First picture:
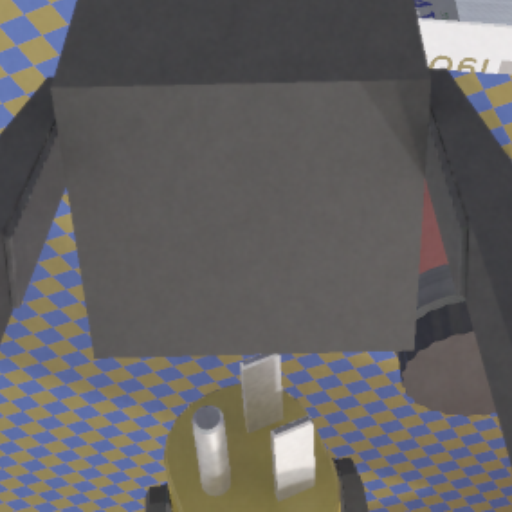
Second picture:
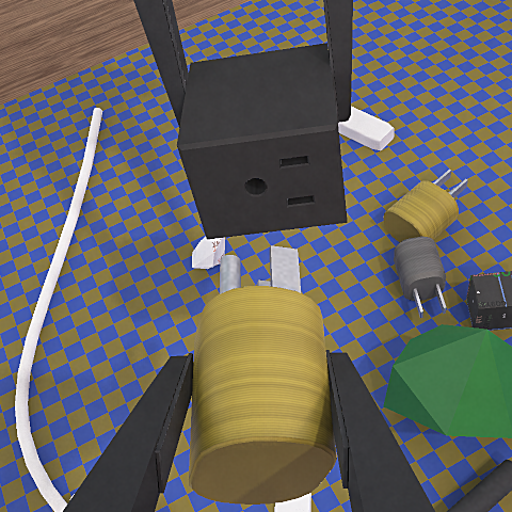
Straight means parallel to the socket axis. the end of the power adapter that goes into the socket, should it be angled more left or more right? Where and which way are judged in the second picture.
right

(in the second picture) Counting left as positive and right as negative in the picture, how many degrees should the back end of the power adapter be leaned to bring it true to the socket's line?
1.8°

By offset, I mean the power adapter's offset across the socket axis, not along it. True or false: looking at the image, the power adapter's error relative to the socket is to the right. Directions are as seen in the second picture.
False

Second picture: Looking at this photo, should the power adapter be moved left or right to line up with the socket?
It should be moved right.

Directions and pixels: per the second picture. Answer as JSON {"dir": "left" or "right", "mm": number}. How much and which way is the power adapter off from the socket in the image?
{"dir": "left", "mm": 5.6}

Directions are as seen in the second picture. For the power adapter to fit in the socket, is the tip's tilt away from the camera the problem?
No

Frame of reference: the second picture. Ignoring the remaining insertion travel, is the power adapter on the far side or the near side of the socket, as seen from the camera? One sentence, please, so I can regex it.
It is on the far side.

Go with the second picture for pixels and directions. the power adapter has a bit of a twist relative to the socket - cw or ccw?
cw

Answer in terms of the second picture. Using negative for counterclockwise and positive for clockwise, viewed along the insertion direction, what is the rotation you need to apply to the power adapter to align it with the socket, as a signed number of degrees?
-22.5°
